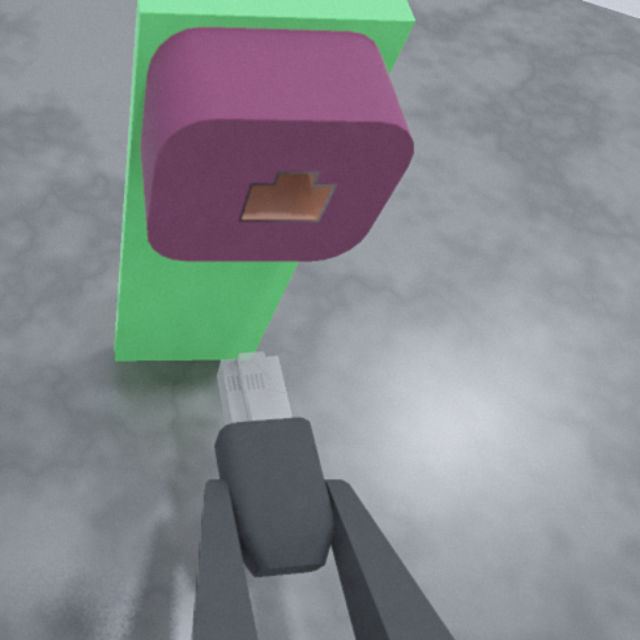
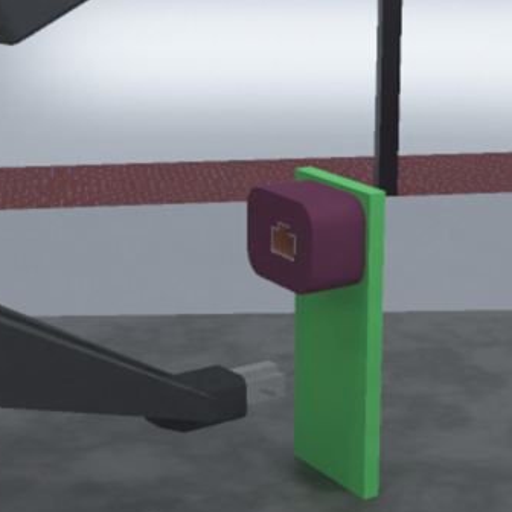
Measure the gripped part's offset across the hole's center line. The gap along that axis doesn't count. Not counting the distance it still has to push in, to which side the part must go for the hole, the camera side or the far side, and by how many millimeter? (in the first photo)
To the camera side, 39 mm.
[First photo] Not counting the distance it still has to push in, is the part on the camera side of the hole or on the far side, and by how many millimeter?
On the far side, 39 mm.
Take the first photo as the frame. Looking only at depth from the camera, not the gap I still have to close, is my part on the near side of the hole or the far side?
It's on the far side.
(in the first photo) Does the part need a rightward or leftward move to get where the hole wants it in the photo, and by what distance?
Rightward, 11 mm
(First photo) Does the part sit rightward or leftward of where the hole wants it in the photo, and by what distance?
Leftward, 11 mm
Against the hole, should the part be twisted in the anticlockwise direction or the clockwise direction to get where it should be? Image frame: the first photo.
clockwise
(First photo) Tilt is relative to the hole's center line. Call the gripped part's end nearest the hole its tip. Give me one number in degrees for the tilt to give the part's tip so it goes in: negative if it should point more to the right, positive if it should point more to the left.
-2°
